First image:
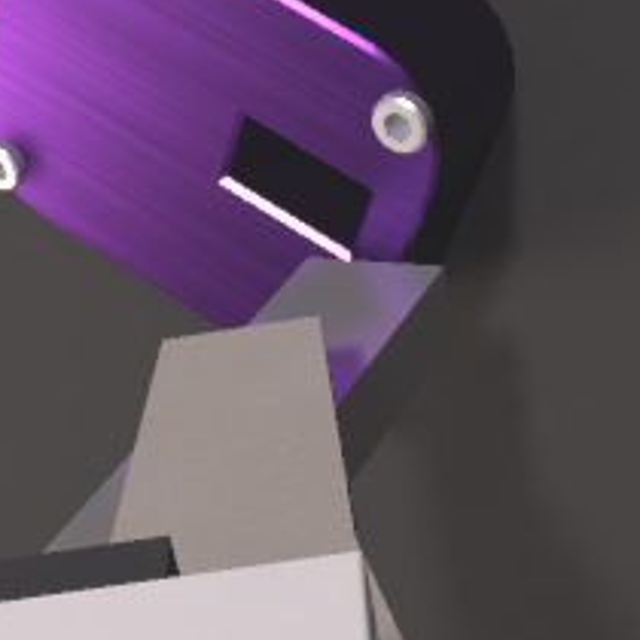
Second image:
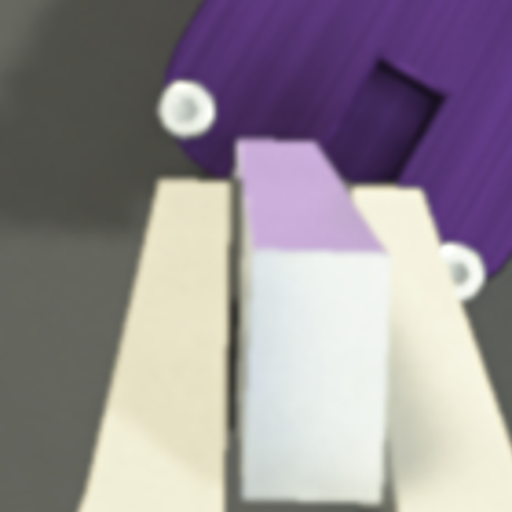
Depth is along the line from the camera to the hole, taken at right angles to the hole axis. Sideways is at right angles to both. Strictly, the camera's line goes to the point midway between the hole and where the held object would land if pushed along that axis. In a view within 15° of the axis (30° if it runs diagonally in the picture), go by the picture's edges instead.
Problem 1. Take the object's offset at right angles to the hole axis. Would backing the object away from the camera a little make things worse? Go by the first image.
Yes

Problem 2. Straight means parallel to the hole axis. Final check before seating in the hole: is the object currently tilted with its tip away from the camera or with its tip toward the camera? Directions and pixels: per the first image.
It is tilted with its tip 6° away from the camera.

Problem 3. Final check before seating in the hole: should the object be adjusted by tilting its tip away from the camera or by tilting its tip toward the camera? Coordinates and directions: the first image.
It should be adjusted by tilting its tip 6° toward the camera.

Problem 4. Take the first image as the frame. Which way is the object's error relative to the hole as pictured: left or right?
Right

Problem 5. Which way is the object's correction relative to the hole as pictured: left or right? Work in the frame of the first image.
Left

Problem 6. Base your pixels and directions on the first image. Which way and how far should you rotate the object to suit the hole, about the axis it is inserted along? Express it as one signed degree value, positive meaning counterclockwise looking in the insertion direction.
-29°
